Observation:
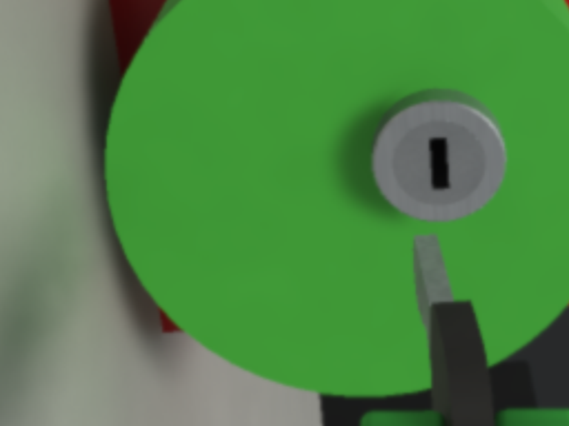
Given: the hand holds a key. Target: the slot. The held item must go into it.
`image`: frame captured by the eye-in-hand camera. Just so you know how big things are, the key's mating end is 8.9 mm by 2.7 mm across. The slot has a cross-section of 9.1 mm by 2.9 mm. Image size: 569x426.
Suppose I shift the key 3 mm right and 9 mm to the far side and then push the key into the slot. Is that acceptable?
Not yet. Tilt the key's rear end 5° left and 4° to the far side, pivoting on its leading end. Then make that move, and slide it straight in.

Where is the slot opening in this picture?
(439, 163)

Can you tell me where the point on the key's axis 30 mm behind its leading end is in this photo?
(453, 387)

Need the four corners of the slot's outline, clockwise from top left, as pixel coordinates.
(428, 138), (446, 137), (449, 188), (432, 189)

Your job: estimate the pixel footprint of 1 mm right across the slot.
6.3

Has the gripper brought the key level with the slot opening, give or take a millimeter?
No

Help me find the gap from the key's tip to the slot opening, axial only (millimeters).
46 mm

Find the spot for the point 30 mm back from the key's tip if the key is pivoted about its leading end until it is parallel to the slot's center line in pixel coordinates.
(429, 406)

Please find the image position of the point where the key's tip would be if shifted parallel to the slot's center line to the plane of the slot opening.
(418, 113)

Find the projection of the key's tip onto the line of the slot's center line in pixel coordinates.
(450, 318)
